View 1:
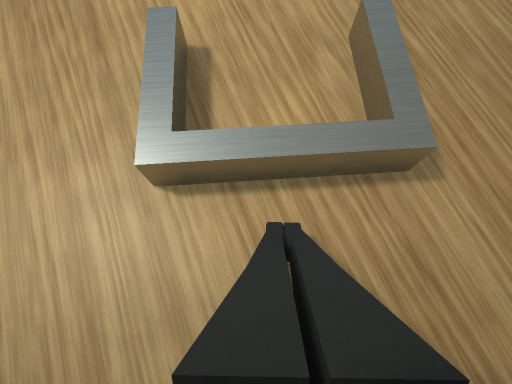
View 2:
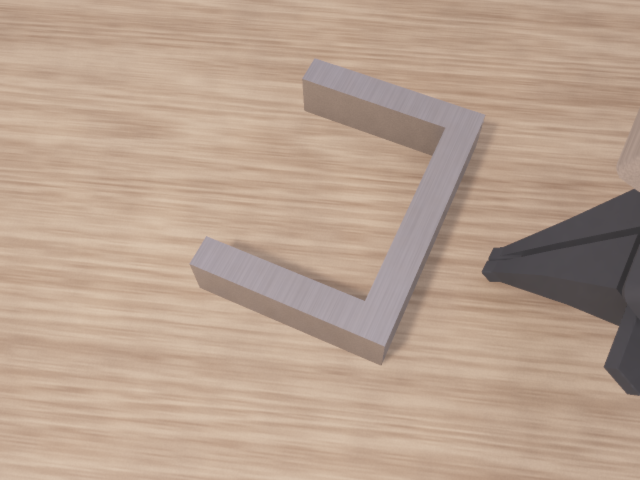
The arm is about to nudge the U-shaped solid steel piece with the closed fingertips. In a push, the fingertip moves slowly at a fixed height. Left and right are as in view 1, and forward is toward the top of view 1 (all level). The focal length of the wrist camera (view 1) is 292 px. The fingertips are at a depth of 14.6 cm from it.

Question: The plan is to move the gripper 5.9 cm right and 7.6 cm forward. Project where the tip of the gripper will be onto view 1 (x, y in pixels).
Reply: (378, 102)

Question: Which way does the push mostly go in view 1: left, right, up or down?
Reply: up

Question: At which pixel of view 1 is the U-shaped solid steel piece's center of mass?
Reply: (278, 109)

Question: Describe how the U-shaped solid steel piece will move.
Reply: It slides, and turns counterclockwise by about 20° (seen from above).

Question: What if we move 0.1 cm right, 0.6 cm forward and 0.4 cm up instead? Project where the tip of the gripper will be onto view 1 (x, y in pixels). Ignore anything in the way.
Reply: (285, 216)

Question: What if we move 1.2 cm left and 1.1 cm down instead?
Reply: (259, 233)

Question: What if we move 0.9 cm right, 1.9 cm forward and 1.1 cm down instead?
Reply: (297, 199)
